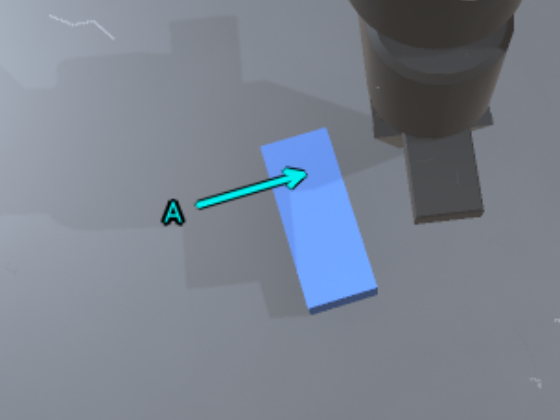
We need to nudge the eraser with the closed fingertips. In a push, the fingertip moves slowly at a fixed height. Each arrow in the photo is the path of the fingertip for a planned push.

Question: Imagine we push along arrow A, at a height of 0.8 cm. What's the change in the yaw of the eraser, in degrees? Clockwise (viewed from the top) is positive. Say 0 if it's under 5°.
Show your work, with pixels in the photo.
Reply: The push goes from [198, 204] to [302, 174].
In the photo, it goes mostly right.
The center of mass is at [318, 220].
The push's line passes above the center of mass.
Pushing right, above the center of mass, turns it clockwise.
Answer: 28
